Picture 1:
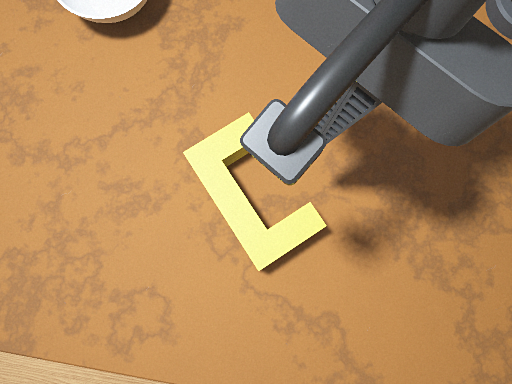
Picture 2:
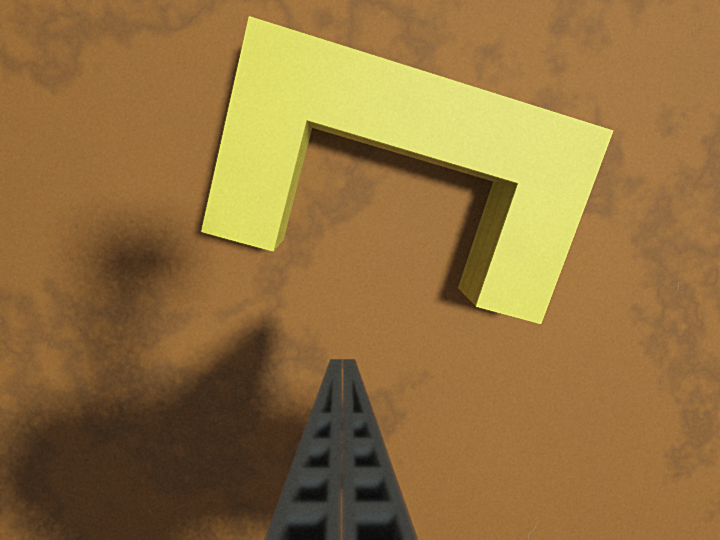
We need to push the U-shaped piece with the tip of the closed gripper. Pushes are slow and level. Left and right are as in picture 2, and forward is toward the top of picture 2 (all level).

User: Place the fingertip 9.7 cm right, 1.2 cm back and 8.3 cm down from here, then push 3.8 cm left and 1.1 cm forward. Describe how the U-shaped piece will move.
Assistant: It slides, and turns clockwise by about 10° (seen from above).
